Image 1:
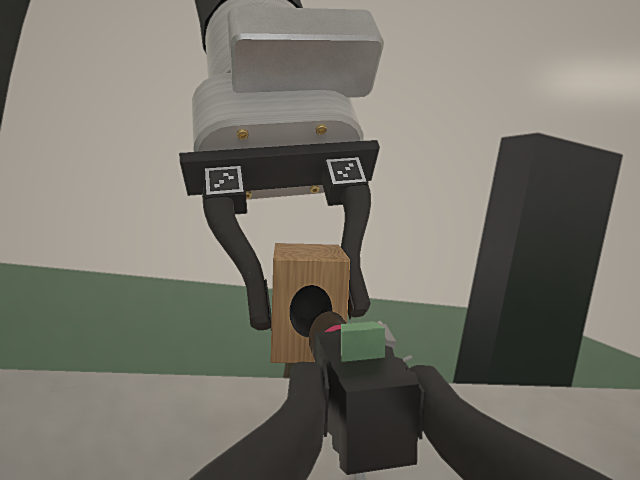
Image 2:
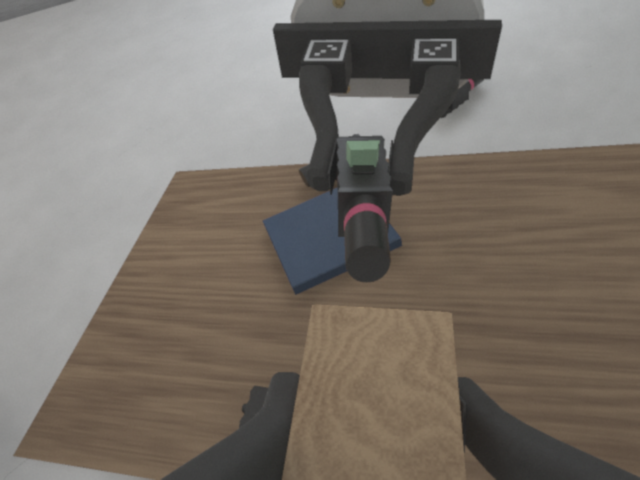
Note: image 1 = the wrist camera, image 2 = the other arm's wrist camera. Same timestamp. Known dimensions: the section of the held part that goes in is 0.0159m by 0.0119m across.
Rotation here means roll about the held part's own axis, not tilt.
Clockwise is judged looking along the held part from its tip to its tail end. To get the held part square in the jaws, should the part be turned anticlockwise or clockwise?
anticlockwise
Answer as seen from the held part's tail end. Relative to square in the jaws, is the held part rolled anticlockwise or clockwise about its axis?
anticlockwise
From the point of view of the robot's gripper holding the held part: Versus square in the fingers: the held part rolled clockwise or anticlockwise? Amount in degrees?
anticlockwise, 3 degrees
